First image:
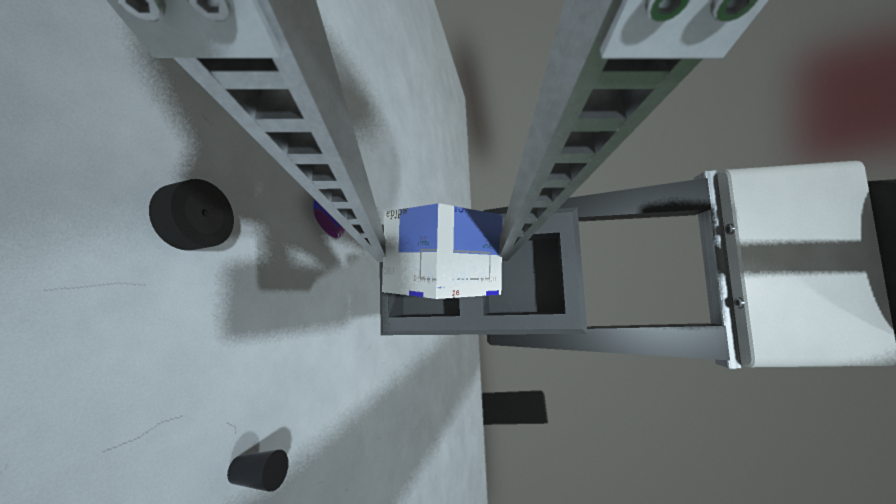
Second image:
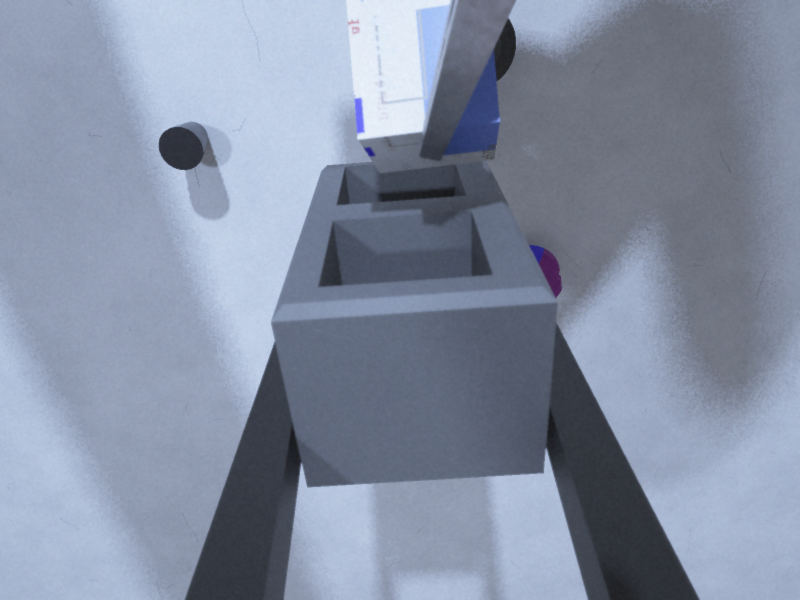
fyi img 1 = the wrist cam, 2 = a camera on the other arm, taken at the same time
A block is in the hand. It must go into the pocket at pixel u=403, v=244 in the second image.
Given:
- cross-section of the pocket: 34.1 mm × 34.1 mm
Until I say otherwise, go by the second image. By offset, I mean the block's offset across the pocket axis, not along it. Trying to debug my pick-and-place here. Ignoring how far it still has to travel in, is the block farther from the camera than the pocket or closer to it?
Farther
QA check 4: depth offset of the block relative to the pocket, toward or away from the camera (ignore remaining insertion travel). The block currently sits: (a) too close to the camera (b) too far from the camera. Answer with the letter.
b
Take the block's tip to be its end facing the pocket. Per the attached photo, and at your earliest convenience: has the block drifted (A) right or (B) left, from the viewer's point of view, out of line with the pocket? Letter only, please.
A
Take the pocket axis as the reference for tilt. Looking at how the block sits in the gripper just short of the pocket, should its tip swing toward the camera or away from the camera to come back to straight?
Its tip should swing 32° away from the camera.
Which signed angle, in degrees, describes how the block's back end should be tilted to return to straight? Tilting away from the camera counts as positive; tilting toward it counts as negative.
-32°
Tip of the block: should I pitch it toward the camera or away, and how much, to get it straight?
Away, 32°
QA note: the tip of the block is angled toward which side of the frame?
Right
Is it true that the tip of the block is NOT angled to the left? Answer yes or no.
yes
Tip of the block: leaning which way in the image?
Right
